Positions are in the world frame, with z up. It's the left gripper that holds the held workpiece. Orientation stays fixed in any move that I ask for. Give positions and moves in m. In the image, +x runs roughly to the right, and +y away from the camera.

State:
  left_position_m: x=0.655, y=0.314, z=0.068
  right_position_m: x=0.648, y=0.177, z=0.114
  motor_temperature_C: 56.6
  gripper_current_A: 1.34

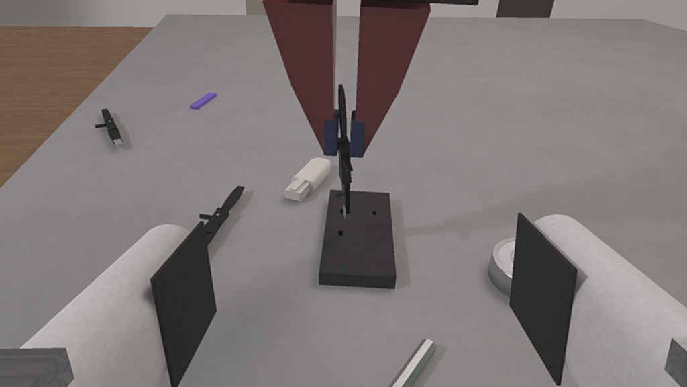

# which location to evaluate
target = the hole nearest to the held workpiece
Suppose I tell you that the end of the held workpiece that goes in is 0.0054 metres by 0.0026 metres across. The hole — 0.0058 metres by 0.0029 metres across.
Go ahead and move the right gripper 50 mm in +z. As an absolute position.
x=0.648, y=0.177, z=0.164

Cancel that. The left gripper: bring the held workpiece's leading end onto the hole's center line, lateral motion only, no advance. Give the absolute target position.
x=0.652, y=0.314, z=0.068
